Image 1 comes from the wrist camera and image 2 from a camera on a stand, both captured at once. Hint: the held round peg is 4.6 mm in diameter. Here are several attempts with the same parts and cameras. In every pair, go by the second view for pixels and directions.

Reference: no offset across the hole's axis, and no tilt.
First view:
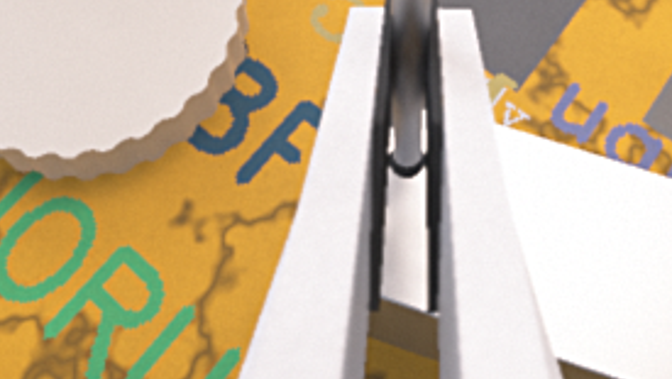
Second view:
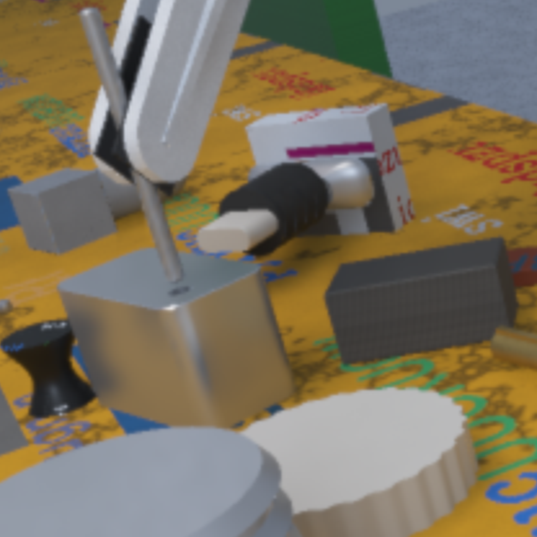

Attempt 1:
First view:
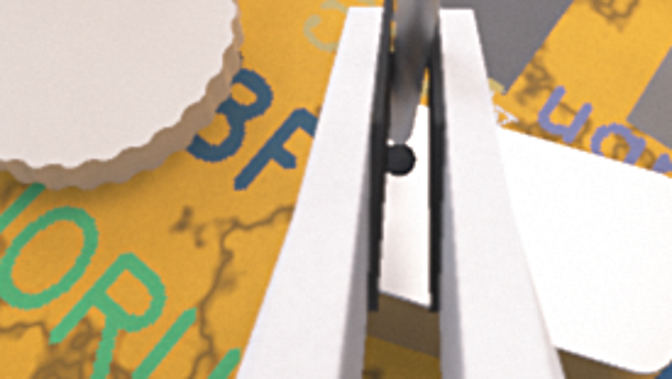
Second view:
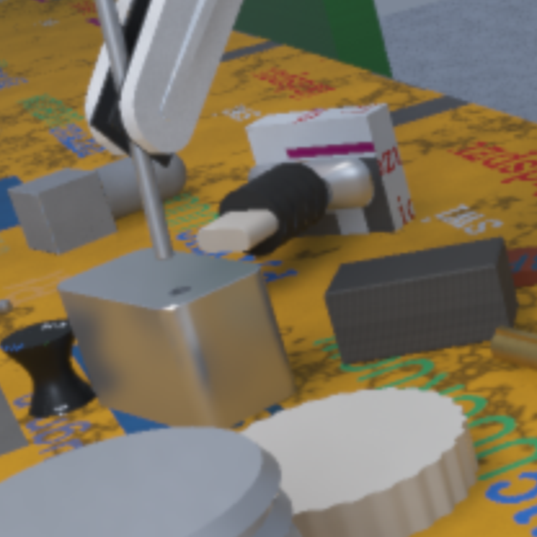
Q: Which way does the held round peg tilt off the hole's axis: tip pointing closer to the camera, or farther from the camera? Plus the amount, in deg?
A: Closer, 8°
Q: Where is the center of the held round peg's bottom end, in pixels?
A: (165,259)
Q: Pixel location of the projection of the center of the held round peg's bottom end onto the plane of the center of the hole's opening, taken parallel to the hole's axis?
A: (176,292)
